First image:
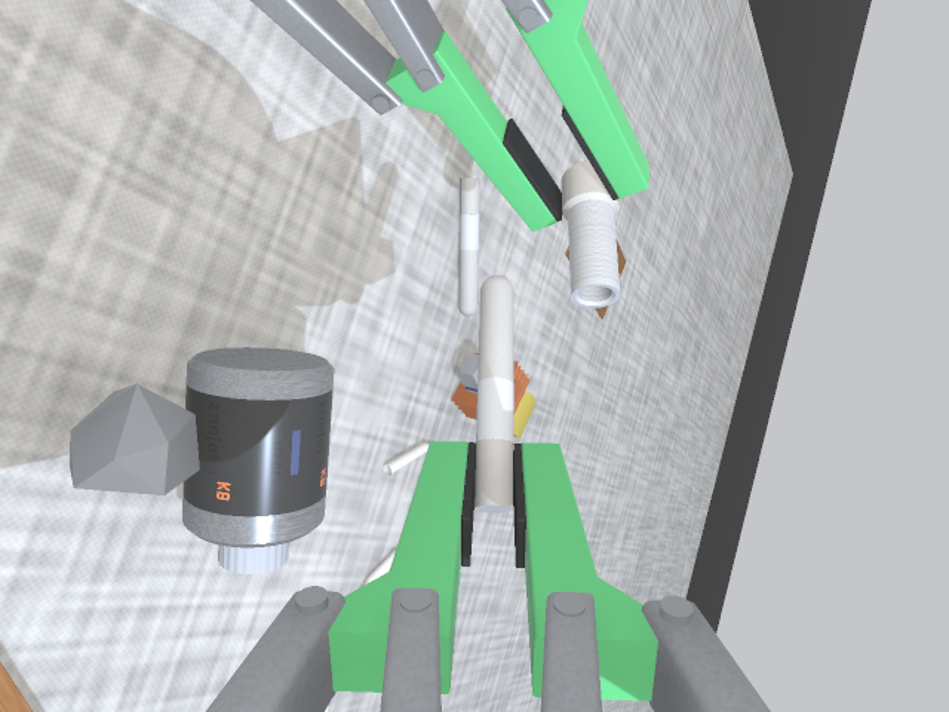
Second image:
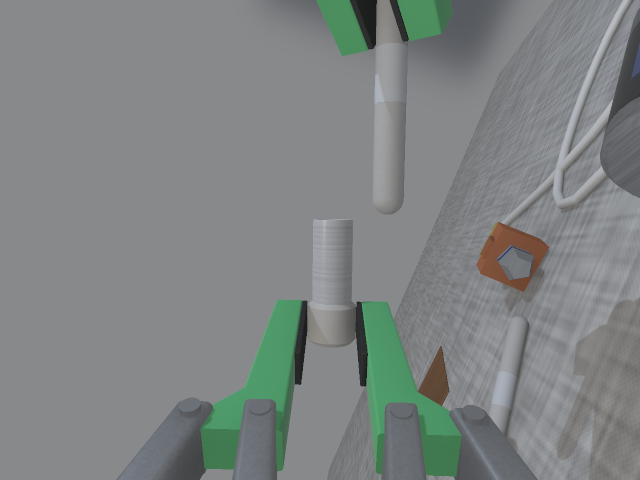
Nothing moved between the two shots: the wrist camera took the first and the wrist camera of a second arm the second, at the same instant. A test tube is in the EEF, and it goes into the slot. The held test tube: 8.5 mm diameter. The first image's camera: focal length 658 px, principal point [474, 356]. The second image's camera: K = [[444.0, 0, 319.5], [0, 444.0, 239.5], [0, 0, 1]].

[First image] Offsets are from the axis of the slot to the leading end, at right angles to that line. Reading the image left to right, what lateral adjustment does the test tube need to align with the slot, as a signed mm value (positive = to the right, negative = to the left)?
+26 mm

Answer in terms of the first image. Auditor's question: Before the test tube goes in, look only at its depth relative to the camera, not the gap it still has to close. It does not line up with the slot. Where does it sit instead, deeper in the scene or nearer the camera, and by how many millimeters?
Nearer the camera, 15 mm

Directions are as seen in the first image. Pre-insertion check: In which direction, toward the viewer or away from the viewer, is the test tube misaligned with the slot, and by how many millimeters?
Toward the viewer, 15 mm

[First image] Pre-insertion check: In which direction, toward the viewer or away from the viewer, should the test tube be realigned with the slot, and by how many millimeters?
Away from the viewer, 15 mm
